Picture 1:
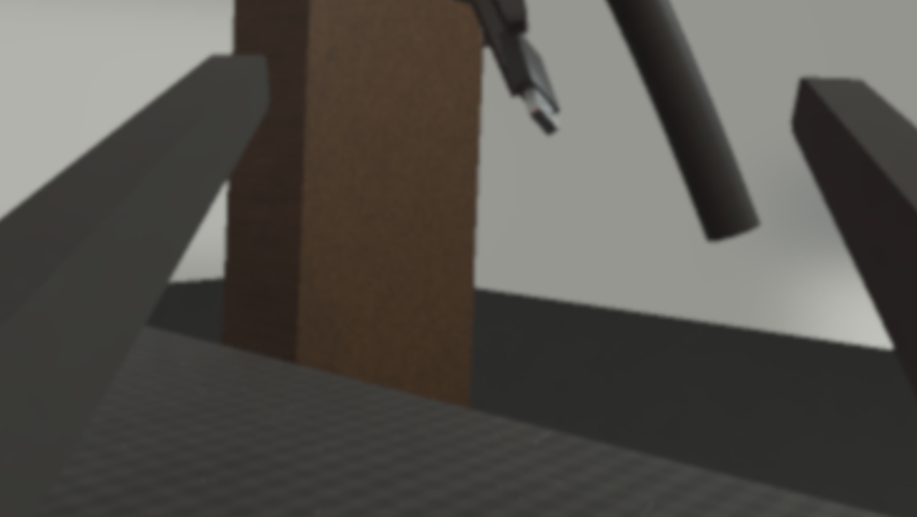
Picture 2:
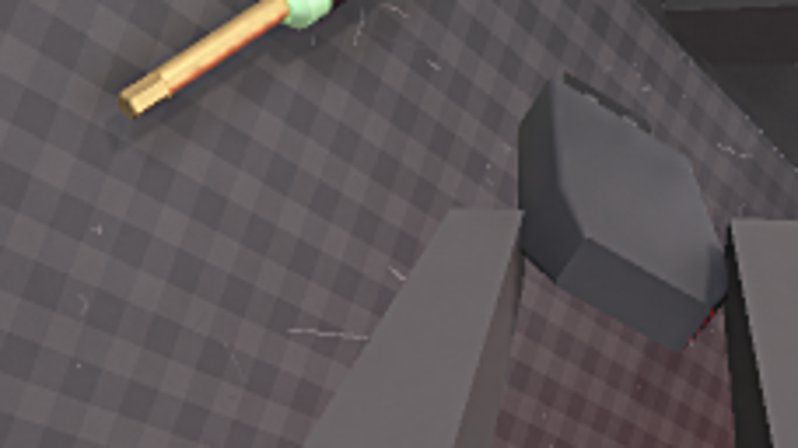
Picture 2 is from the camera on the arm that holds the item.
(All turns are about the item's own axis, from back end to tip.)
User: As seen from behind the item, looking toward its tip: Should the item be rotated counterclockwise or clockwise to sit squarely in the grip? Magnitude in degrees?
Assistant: 31 deg counterclockwise
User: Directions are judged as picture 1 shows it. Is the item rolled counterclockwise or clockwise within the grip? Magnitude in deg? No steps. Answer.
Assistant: 31 deg counterclockwise
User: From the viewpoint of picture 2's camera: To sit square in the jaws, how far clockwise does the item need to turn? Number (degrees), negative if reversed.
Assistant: -31
